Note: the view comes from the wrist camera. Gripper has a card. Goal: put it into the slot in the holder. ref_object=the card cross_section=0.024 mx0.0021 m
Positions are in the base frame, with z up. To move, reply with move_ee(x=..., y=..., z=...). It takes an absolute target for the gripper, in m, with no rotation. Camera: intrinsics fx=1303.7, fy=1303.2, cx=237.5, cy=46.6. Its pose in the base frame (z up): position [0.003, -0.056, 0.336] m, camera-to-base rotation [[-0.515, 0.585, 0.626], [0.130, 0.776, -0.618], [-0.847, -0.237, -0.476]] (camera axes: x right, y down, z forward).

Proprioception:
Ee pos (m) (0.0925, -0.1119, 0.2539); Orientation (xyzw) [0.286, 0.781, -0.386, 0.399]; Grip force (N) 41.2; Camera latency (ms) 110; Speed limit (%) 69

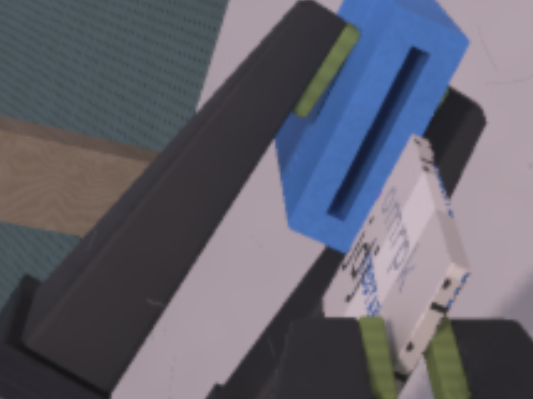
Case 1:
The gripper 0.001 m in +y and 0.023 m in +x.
move_ee(x=0.1155, y=-0.1109, z=0.2539)
